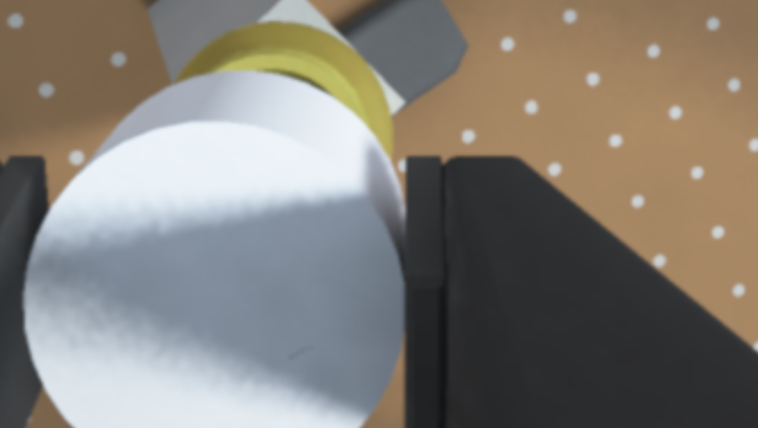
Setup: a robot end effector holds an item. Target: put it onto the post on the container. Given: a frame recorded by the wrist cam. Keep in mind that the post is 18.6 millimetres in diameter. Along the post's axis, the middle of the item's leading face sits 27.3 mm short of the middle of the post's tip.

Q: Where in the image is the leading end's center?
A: (243, 229)
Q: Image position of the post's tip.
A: (270, 154)
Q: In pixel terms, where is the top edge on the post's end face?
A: (270, 50)
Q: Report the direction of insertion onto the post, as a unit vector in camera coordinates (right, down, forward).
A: [-0.07, 0.08, 0.99]
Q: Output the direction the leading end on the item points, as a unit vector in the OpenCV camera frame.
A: [0.00, -0.11, 0.99]
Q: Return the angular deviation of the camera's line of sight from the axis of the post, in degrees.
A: 5.2 degrees
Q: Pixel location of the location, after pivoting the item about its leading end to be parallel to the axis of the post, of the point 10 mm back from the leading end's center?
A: (235, 251)
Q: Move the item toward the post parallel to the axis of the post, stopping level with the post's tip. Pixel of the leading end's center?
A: (260, 187)
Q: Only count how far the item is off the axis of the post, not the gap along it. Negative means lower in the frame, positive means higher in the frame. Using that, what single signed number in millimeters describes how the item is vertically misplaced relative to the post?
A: -2.9 mm
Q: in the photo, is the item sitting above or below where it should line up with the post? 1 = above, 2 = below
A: 2
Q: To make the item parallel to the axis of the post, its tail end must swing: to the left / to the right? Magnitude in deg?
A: right, 3.8 degrees
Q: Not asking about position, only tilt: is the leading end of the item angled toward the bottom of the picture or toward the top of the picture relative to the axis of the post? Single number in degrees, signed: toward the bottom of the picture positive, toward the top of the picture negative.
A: -10.9
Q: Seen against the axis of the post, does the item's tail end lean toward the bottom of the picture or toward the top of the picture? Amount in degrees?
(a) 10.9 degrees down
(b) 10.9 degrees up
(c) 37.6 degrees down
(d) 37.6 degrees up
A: a
